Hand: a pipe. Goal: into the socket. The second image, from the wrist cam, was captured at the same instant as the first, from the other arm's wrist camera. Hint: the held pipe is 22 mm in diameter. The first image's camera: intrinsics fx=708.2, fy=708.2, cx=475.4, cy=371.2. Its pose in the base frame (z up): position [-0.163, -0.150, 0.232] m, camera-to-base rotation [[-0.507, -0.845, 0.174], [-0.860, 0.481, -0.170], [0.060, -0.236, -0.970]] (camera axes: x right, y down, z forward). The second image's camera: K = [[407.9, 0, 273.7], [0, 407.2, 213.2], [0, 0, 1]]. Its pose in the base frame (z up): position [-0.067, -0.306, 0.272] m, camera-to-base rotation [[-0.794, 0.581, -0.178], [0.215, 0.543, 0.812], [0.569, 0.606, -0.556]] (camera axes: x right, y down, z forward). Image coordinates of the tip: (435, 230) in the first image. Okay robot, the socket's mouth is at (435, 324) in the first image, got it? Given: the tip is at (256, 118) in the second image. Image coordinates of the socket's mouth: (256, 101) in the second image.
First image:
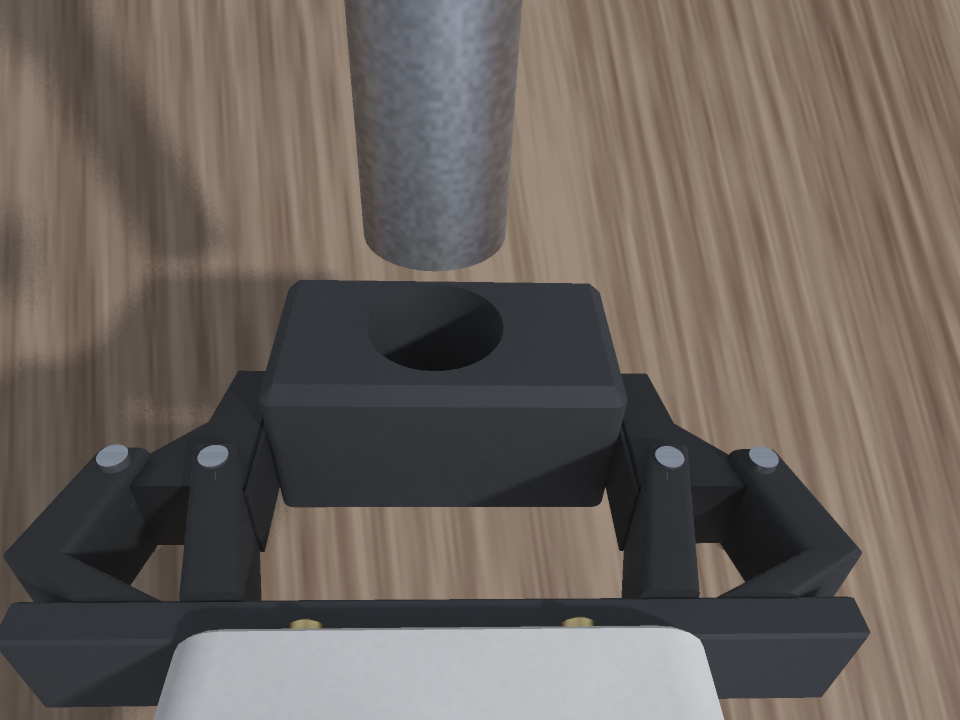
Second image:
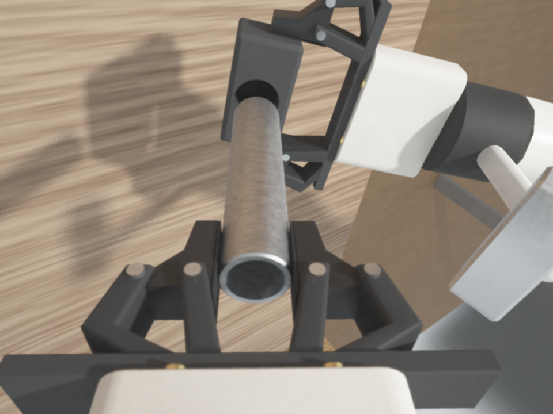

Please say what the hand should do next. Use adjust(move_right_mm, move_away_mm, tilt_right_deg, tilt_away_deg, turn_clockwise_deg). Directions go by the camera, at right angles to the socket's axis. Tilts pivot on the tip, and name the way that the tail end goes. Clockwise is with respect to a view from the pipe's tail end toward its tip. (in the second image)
adjust(0.0, 0.0, 0, 0, 0)
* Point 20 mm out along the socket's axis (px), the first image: (435, 223)
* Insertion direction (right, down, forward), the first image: [-0.03, 0.73, 0.68]
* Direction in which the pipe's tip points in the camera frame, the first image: [-0.03, 0.73, 0.68]
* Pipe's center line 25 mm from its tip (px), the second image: (256, 145)
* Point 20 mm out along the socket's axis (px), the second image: (256, 119)
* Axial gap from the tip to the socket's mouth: 19 mm
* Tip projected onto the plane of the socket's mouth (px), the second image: (256, 101)
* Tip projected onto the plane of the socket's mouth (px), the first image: (435, 324)
